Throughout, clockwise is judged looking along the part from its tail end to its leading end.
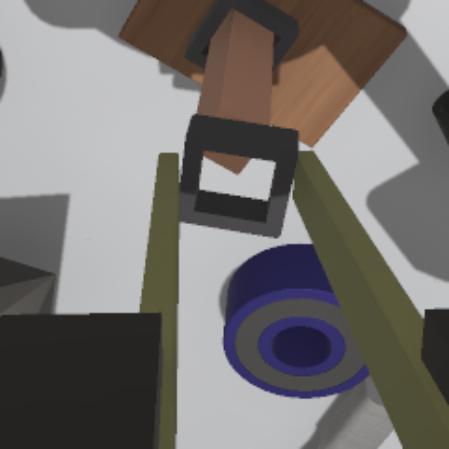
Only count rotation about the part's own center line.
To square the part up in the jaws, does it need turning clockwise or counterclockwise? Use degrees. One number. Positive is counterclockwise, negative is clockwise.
6

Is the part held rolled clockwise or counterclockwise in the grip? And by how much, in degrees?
6 deg clockwise

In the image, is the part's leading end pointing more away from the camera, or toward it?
away
